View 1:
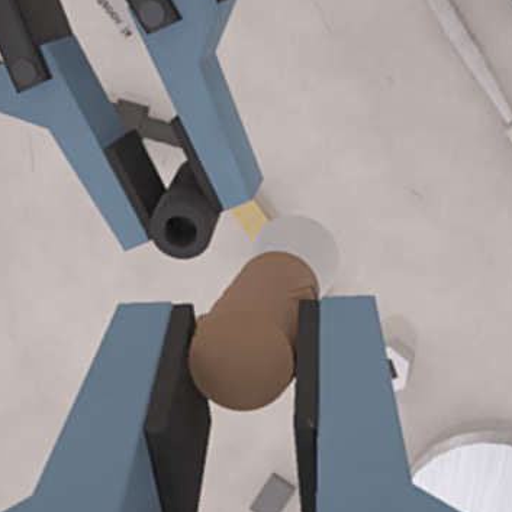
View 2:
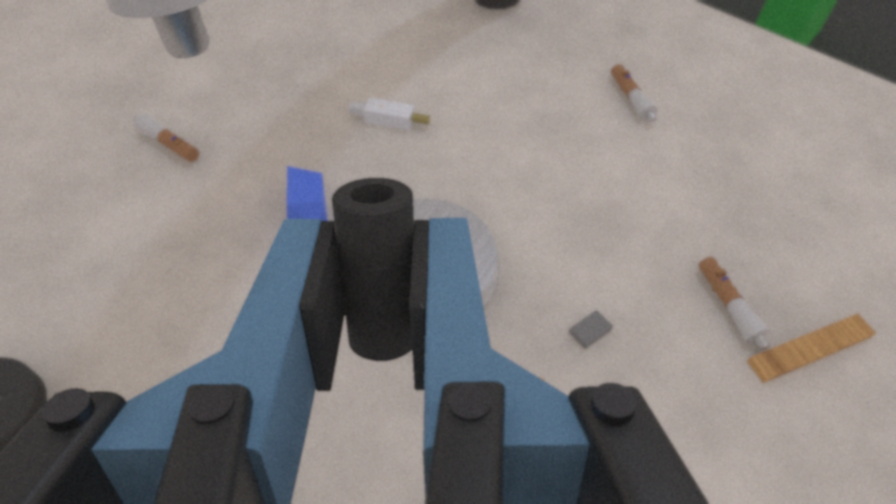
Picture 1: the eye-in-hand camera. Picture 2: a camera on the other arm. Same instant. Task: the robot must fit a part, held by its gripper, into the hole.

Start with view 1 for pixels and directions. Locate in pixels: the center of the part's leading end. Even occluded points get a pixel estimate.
[298, 251]

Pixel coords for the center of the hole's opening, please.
[180, 231]

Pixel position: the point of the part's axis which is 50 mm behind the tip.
[260, 324]

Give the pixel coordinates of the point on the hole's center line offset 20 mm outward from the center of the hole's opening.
[159, 276]

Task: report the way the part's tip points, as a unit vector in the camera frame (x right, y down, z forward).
[0.03, -0.26, 0.97]

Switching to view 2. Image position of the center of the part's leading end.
[190, 49]

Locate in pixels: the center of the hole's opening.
[372, 193]

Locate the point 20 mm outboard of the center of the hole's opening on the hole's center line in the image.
[361, 59]

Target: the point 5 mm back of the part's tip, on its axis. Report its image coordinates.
[176, 14]

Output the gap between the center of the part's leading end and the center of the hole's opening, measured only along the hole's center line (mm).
20.3 mm

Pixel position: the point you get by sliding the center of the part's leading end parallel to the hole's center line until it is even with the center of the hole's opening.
[219, 180]

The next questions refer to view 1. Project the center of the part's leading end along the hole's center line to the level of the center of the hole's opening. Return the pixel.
[305, 208]

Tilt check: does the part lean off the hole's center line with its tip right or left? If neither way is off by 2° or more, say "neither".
right

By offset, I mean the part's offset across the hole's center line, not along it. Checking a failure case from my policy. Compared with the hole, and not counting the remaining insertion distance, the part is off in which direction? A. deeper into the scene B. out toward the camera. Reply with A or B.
B

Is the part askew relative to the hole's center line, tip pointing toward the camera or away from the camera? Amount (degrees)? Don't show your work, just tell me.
away, 13°

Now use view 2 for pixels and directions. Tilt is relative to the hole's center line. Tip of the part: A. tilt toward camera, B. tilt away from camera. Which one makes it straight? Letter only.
A

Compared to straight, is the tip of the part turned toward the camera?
No
